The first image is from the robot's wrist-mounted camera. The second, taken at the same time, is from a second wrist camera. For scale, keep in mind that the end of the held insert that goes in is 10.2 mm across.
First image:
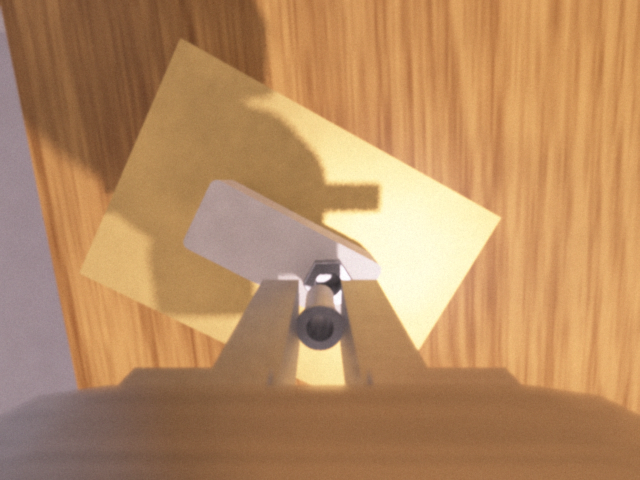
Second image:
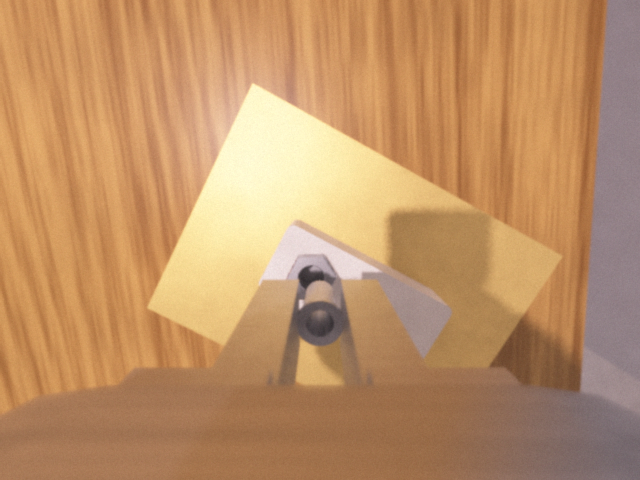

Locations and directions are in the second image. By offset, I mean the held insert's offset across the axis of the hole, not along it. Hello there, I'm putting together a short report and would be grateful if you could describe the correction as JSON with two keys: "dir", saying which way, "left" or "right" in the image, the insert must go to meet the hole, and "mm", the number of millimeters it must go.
{"dir": "left", "mm": 4}
